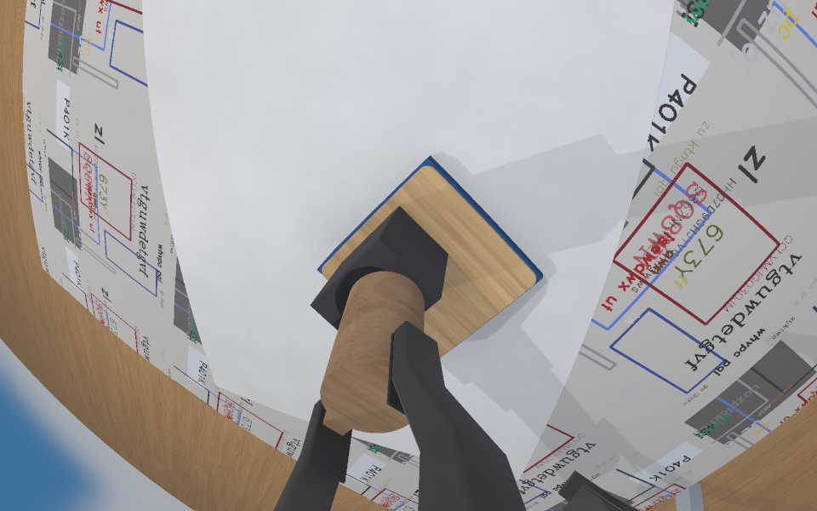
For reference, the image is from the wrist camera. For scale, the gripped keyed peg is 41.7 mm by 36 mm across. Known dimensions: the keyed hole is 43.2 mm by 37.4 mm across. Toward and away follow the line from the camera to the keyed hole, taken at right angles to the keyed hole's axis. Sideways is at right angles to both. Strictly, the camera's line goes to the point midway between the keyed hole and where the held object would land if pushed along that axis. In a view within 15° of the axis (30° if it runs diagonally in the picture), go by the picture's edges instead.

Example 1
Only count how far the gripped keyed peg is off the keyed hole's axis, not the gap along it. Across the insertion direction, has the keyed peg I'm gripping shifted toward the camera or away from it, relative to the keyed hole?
It has shifted toward the camera.

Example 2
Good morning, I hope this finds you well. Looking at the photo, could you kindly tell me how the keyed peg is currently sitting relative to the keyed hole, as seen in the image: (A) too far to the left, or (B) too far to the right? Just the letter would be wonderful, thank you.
B

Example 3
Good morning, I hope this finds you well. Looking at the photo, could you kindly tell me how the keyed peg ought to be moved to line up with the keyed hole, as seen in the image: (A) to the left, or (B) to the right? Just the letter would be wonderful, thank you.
A

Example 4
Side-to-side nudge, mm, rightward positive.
-6 mm

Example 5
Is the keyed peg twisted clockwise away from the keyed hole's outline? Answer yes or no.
No

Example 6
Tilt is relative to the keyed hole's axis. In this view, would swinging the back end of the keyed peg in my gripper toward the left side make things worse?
No

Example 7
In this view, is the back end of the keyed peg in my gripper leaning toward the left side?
No

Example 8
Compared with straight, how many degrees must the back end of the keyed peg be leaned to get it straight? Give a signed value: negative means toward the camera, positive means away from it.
-3°

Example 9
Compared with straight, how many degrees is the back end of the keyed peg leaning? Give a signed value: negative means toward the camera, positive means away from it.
+3°
